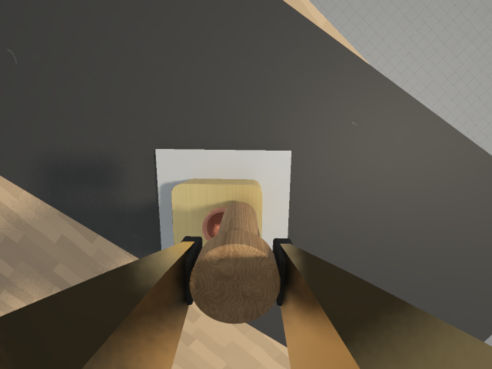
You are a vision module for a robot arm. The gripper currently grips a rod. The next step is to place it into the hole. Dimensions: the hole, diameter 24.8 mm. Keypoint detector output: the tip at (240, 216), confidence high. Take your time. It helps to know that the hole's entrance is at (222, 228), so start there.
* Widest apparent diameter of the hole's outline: 33 px
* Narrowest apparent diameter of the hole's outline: 31 px
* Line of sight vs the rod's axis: 22 deg
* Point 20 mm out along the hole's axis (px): (217, 241)
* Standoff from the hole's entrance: 1.8 mm
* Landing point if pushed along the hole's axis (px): (240, 215)
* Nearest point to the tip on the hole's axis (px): (222, 229)
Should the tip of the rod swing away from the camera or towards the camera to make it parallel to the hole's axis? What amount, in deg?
1 deg away
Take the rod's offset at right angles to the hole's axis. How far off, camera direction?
13.9 mm too close to the camera.
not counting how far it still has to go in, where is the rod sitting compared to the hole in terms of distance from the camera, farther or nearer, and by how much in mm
nearer, 13.9 mm
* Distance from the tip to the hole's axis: 16.8 mm
